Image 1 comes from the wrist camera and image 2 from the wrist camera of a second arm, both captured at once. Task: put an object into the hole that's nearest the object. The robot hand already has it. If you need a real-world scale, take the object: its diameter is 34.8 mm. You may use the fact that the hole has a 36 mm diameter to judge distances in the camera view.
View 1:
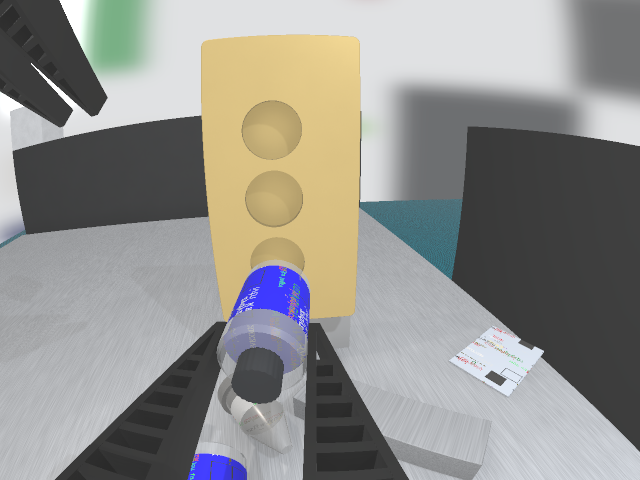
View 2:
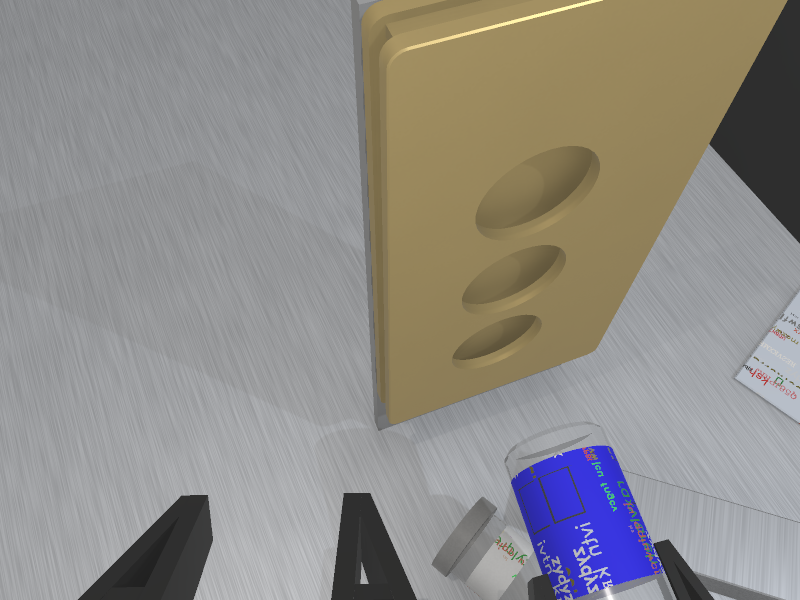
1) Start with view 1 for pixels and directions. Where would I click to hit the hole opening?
(277, 263)
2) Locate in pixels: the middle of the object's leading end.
(277, 288)
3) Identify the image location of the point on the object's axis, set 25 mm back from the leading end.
(272, 313)
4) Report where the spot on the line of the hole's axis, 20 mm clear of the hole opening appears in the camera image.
(277, 276)
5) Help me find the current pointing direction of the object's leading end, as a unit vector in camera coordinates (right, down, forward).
[-0.01, -0.34, 0.94]
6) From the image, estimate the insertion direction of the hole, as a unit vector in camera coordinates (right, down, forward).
[-0.12, -0.33, 0.94]
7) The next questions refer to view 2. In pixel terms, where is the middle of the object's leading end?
(551, 441)
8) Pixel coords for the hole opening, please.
(497, 343)
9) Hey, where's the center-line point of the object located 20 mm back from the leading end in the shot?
(574, 499)
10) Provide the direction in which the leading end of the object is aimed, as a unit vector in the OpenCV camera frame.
[-0.25, -0.84, 0.49]
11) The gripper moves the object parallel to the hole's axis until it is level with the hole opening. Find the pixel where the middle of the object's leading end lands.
(499, 338)
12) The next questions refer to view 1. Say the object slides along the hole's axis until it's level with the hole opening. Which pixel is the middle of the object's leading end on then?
(277, 258)
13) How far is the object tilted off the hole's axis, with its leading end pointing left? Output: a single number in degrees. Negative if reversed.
-6
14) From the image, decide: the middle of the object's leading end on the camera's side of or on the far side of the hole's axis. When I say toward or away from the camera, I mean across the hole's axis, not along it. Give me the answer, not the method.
camera's side
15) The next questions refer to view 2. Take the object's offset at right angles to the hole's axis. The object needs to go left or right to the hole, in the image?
Left
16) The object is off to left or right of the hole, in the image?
Right
